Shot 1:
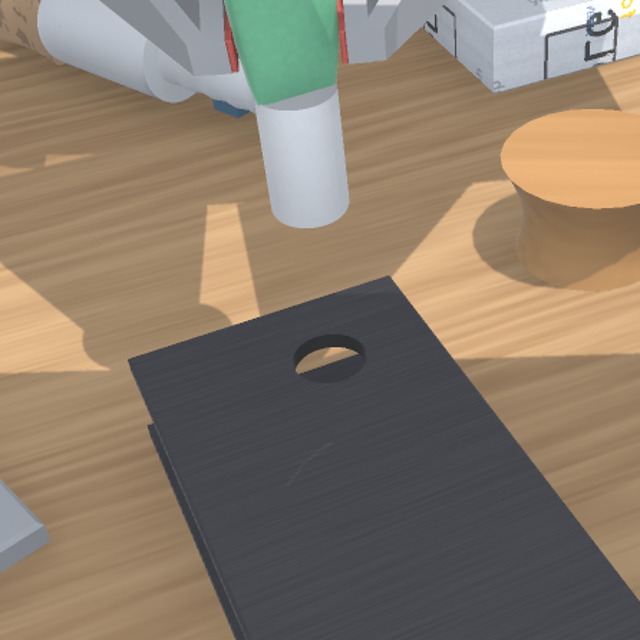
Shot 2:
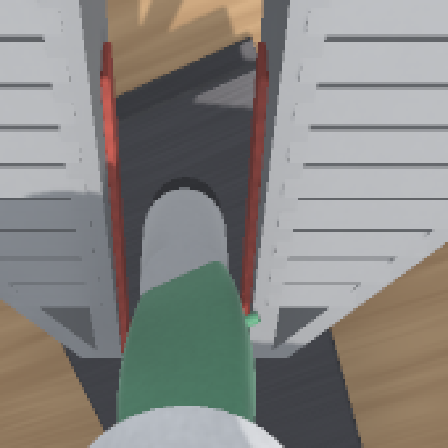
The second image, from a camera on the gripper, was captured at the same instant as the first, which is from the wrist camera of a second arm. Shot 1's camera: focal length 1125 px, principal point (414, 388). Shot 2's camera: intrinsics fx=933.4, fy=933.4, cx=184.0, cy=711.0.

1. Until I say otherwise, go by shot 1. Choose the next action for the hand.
Shift the grasped part 5.2 mm toward the camera. Then slide it straight in.
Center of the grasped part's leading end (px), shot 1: (310, 206)
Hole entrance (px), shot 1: (329, 358)
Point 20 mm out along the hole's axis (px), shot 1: (312, 228)
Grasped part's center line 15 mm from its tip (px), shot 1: (295, 93)
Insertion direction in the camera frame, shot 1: [0.05, 0.73, 0.68]
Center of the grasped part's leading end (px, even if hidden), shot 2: (184, 231)
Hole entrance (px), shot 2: (185, 216)
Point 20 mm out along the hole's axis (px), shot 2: (186, 279)
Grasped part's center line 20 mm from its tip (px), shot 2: (184, 309)
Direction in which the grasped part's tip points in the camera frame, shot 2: [0.00, -0.74, 0.68]
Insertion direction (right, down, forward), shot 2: [0.00, -0.73, 0.68]
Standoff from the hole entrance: 19.6 mm
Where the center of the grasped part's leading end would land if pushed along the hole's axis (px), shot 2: (184, 173)
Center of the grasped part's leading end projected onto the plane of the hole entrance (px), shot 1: (327, 332)
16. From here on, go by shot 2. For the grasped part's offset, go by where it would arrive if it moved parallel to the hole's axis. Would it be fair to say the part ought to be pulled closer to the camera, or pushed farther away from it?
pushed
